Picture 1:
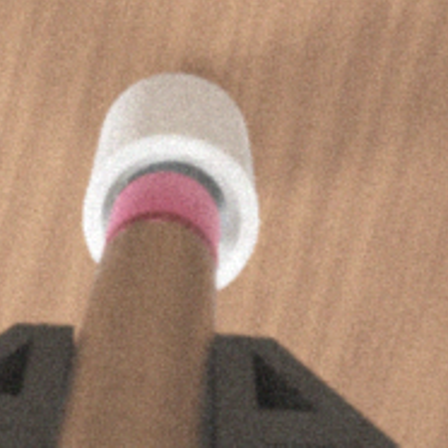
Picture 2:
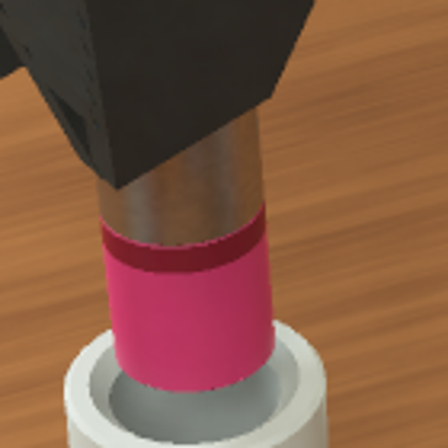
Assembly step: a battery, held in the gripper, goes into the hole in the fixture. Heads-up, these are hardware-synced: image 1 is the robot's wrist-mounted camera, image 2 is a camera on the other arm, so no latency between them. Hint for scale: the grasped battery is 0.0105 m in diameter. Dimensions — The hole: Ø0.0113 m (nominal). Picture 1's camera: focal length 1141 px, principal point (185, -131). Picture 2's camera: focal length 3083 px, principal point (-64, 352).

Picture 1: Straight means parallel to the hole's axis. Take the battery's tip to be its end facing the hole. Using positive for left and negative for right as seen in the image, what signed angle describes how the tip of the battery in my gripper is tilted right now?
-2°
